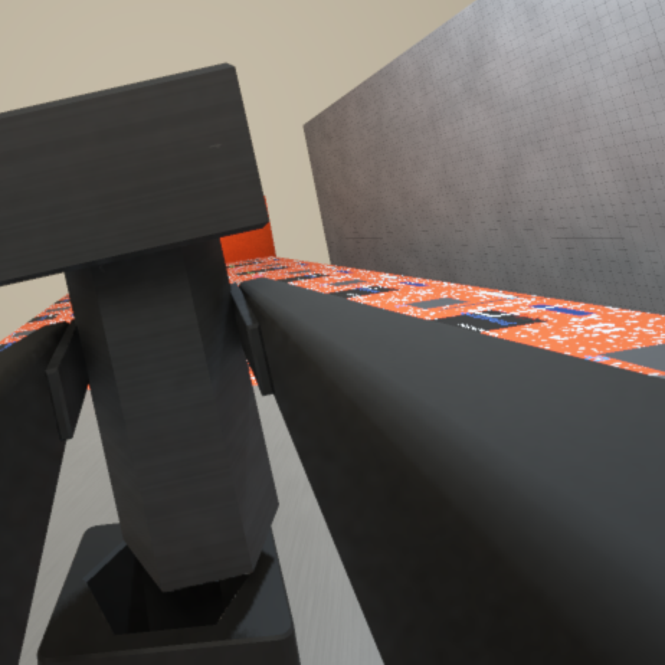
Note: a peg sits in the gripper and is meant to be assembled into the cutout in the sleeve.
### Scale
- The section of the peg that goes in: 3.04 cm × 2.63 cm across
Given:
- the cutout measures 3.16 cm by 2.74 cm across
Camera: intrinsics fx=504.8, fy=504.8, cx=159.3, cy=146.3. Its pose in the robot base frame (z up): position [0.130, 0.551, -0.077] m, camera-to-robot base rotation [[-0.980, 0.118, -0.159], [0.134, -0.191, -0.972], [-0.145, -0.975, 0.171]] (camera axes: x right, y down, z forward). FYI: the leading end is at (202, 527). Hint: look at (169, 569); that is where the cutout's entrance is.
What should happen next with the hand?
Tilt the peg's upper end 5 deg to the right and 10 deg away from the viewer, pivoting on its leading end. Twist it 3 deg clockwise, as seen from its upper end. Move the peg 7 mm to the left and 2 mm toward the viewer. Then slide it straight in.

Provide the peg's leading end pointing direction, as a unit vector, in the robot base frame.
[-0.10, -0.16, -0.98]

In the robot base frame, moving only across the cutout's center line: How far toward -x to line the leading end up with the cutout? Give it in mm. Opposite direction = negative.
-7

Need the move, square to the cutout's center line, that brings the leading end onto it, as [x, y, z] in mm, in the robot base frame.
[7.3, 0.8, 0.0]

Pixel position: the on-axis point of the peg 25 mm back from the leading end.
(173, 399)

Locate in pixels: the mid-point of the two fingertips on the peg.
(159, 327)

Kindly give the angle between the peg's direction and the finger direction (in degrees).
90 deg

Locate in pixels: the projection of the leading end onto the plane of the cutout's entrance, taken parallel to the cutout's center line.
(206, 557)

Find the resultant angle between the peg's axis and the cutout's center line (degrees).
11 deg
